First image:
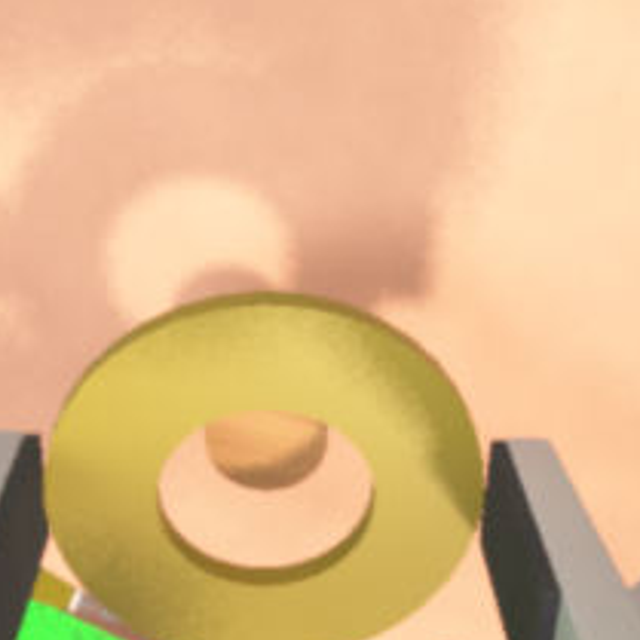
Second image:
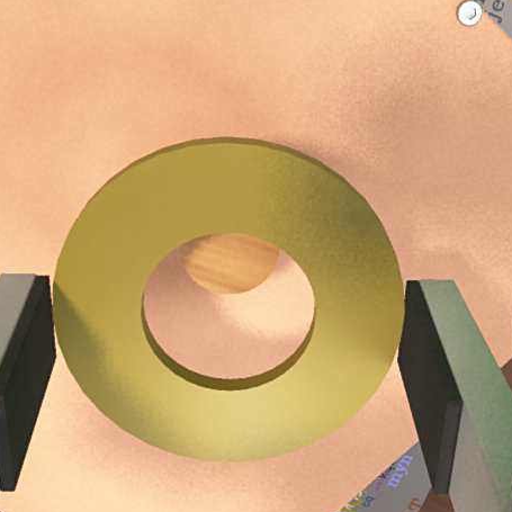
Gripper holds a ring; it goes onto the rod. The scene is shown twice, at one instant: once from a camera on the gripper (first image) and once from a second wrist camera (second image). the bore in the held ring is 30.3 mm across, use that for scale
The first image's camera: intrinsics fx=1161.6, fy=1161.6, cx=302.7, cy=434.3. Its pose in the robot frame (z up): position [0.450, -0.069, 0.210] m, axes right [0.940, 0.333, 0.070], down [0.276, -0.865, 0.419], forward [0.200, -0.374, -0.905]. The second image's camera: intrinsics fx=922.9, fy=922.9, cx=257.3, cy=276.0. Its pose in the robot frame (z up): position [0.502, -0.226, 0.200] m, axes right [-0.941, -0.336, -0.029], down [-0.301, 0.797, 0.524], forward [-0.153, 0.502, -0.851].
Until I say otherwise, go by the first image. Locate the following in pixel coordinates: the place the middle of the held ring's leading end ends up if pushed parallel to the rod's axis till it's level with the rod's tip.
(266, 420)

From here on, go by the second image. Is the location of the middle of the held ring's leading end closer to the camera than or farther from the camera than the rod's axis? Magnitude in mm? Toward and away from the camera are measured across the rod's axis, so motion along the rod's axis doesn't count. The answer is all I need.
Farther, 3.8 mm

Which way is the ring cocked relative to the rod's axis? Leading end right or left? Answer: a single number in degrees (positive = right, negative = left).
1.4

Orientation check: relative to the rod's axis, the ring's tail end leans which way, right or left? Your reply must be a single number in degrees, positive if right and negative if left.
-1.4

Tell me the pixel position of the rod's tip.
(229, 249)

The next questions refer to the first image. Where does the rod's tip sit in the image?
(266, 441)

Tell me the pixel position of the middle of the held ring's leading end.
(265, 484)

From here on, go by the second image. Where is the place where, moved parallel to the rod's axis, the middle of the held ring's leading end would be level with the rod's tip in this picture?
(229, 267)

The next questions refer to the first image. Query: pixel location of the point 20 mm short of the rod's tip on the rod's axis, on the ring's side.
(265, 519)

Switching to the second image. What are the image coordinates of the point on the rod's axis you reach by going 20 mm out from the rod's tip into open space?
(229, 292)

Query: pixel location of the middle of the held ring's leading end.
(229, 304)

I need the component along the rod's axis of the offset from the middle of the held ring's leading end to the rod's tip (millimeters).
16.8 mm

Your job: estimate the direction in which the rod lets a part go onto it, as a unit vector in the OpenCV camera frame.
[-0.02, -0.40, 0.92]

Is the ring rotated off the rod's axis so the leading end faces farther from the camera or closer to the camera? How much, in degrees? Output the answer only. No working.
0.0 degrees
